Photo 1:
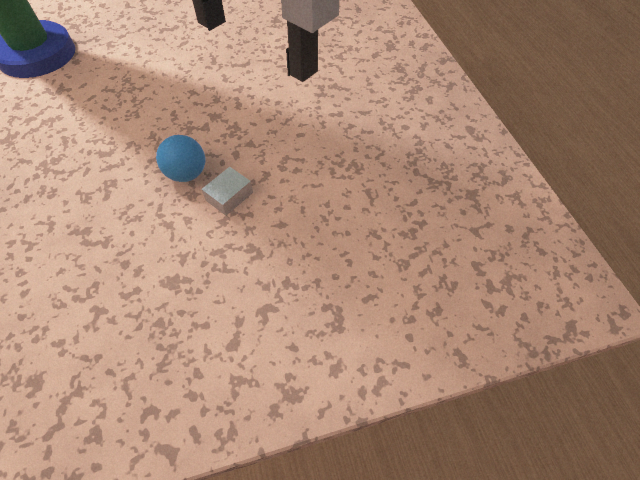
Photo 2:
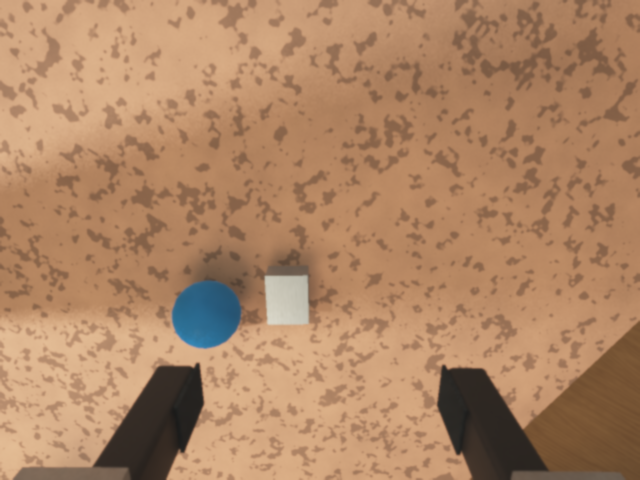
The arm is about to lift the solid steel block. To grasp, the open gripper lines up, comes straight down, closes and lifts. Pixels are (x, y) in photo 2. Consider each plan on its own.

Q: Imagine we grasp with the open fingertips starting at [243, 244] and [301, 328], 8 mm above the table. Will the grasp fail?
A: No

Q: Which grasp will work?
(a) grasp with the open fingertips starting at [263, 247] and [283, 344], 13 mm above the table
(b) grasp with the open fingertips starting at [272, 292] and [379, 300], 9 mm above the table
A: (a)

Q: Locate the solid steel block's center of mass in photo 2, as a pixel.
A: [288, 294]
